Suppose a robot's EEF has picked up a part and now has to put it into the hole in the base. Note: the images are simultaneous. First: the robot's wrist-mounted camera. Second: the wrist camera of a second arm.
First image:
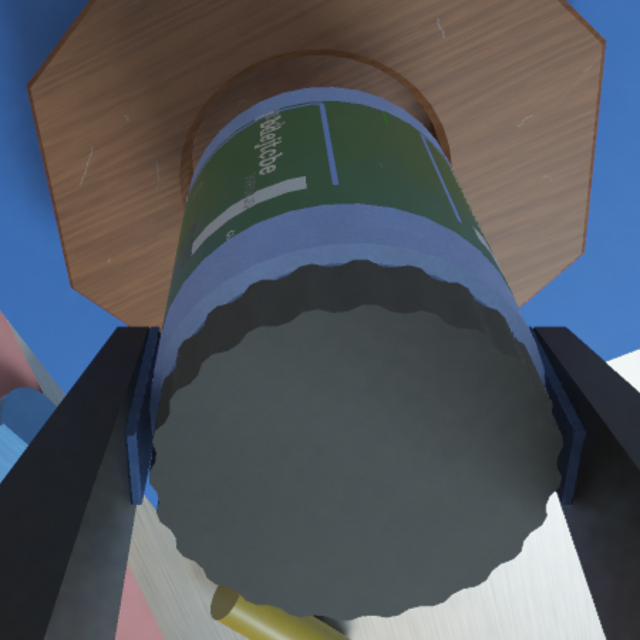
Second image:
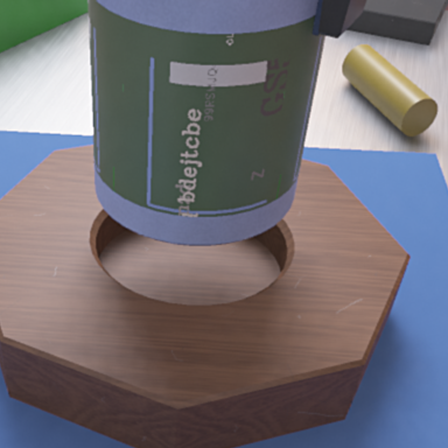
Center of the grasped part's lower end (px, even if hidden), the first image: (321, 213)
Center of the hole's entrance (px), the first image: (315, 182)
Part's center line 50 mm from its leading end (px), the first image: (336, 333)
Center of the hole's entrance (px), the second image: (191, 237)
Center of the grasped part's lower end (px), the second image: (193, 189)
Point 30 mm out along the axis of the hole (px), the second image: (199, 155)
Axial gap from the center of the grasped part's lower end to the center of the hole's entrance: 18.3 mm
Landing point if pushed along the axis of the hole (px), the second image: (189, 237)
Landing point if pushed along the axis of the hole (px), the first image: (317, 181)
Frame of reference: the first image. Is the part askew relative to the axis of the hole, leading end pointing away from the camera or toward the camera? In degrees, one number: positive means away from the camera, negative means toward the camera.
0.5
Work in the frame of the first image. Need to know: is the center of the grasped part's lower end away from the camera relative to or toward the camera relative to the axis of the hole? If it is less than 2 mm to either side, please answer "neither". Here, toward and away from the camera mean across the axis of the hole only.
neither
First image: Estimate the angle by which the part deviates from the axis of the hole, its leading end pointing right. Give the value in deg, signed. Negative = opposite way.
-0.5
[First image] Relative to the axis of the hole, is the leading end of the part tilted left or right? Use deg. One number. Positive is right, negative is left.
-0.5
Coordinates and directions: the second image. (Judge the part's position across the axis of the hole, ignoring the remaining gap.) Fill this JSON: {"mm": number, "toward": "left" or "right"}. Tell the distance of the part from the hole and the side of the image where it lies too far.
{"mm": 0.7, "toward": "left"}
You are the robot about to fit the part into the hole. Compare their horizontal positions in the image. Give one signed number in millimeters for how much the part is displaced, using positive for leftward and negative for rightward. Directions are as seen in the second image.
+0.7 mm
